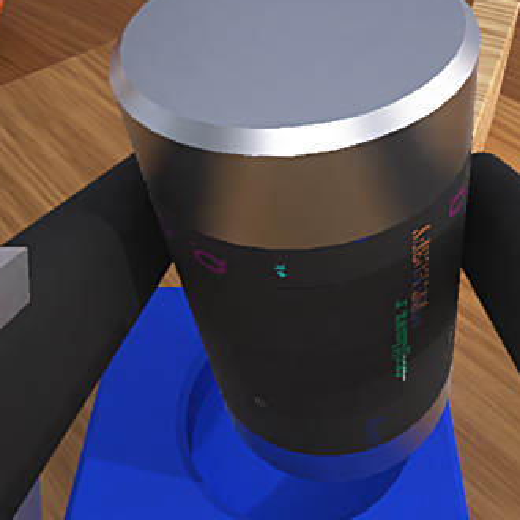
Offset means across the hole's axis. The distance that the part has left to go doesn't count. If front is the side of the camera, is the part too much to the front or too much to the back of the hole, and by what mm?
Too much to the back, 1.7 mm.

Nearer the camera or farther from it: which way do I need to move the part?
Nearer the camera.

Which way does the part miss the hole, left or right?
right

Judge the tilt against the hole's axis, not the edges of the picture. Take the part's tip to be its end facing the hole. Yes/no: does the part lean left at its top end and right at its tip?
yes

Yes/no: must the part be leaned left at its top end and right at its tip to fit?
no

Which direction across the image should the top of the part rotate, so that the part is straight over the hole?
Right
